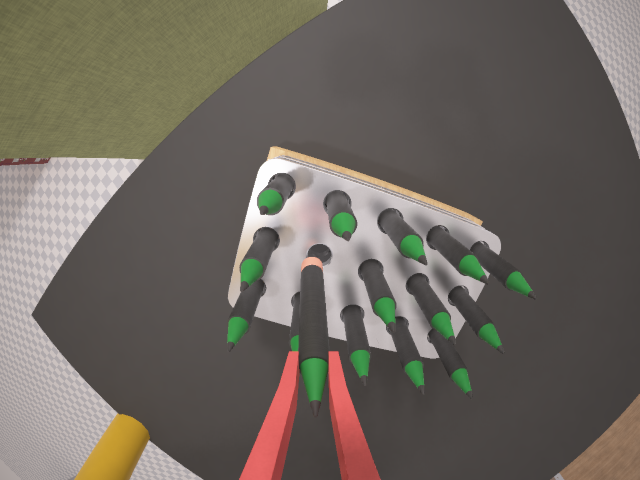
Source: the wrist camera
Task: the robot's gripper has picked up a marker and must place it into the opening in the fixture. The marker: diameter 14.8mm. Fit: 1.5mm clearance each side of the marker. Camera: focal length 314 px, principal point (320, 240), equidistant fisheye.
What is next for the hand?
Swing the marker's rear end 6 degrees nearer to the camera, pivoting on its leading end. Move the marker 5.3 mm to the right and 2.9 mm nearer to the camera. Then push it straight in.
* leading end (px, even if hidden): (311, 265)
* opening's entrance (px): (319, 255)
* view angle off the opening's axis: 21 degrees
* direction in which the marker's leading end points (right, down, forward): [-0.03, -0.41, 0.91]
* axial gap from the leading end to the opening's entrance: 11.3 mm
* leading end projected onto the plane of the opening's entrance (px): (312, 259)
